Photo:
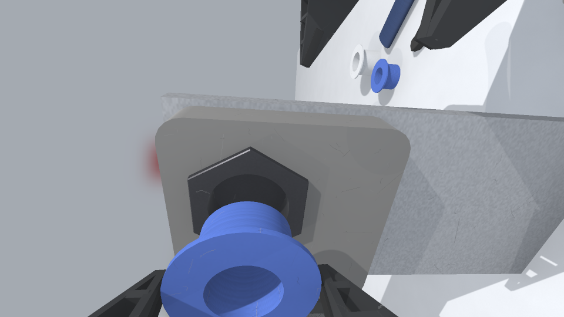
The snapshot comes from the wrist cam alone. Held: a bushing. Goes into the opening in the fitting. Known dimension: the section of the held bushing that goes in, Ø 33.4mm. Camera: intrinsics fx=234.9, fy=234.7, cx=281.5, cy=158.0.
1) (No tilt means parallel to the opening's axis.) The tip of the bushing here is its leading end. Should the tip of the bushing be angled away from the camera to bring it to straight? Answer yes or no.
no
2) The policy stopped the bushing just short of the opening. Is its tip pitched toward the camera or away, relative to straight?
Its tip is pitched away from the camera.
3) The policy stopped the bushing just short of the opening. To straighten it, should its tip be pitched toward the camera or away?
Its tip should be pitched toward the camera.
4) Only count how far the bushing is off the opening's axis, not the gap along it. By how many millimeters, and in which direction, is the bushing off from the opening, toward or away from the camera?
3 mm away from the camera
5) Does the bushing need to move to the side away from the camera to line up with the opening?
No
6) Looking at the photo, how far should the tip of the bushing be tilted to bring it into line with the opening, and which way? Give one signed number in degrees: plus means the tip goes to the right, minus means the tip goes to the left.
2°
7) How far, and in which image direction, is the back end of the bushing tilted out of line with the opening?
2° to the right
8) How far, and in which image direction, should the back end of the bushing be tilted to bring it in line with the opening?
2° to the left
